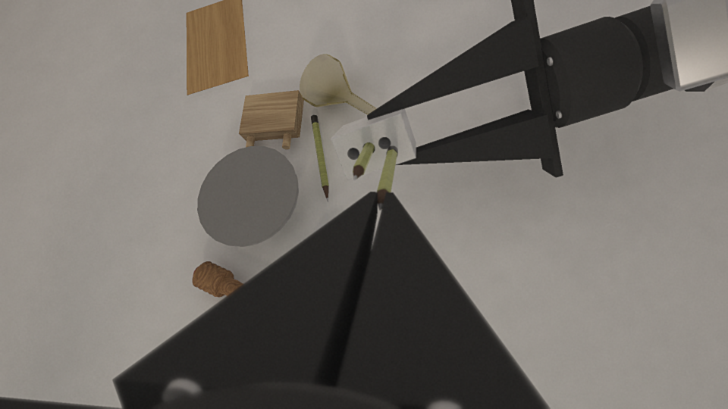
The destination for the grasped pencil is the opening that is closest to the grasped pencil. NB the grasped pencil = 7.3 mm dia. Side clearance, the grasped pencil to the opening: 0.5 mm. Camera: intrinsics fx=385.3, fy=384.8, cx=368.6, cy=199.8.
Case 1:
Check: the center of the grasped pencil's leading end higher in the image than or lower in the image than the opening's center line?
lower
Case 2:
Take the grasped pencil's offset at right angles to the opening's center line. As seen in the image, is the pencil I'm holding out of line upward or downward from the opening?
downward
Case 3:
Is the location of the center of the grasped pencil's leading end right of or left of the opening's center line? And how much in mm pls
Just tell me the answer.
right, 5.7 mm
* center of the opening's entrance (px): [384, 143]
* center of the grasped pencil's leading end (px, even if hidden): [392, 150]
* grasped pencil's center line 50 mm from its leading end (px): [387, 173]
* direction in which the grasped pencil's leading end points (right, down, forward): [0.11, -0.36, 0.93]
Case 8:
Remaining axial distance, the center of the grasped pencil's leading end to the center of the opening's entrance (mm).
Can't tell exactly from nearly end-on: probably 0 to 23 mm. A side view would help.
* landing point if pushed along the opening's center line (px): [393, 149]
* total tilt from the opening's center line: 0°
